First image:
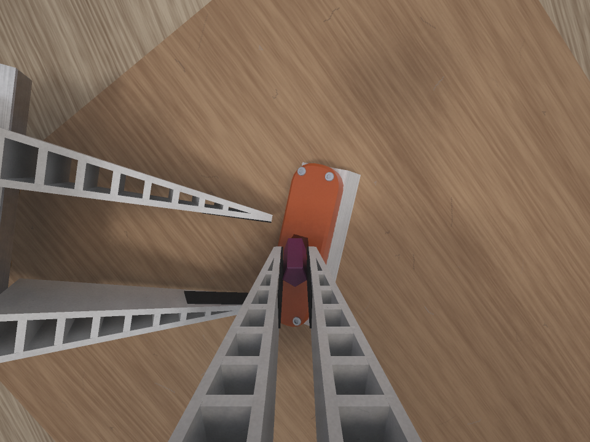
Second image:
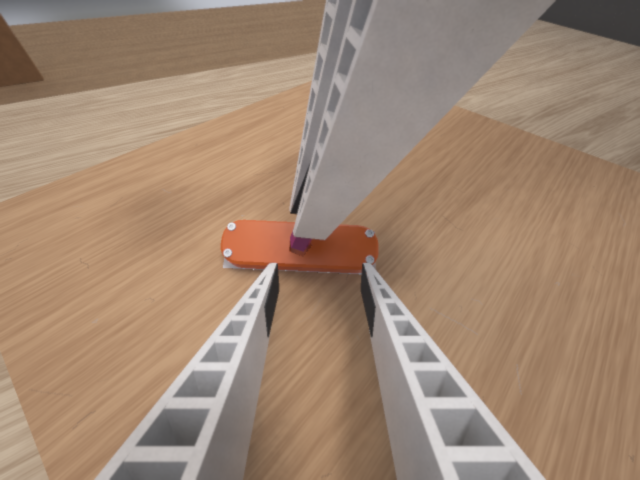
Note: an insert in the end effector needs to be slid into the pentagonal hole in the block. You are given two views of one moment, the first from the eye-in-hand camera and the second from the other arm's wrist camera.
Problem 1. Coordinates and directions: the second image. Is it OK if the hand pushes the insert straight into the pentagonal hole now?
Not yet. Tilt the insert's tail end 24° left and 22° closer to the camera, pivoting on its leading end. Twist it 8° clockwise, as seen from its tail end. Move the insert 0.6 mm farther from the camera. Then push it straight in.
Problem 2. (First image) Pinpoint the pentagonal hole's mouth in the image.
(298, 246)
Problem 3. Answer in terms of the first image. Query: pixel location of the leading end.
(295, 245)
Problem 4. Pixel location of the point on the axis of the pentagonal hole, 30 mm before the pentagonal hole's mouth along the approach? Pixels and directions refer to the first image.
(273, 252)
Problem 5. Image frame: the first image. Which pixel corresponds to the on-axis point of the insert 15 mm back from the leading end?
(295, 261)
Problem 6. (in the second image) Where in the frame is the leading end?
(298, 244)
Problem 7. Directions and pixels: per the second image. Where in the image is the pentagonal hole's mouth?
(299, 244)
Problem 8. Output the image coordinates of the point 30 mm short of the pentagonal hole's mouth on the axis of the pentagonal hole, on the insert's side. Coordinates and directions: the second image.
(296, 226)
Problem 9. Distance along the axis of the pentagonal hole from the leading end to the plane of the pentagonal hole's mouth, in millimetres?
3.6 mm
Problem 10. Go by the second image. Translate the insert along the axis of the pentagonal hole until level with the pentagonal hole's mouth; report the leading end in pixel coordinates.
(299, 245)
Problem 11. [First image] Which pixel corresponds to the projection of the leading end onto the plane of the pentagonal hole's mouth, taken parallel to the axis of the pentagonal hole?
(297, 245)
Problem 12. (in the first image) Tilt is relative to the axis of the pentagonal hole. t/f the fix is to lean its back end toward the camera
false
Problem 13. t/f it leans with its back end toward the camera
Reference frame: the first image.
true
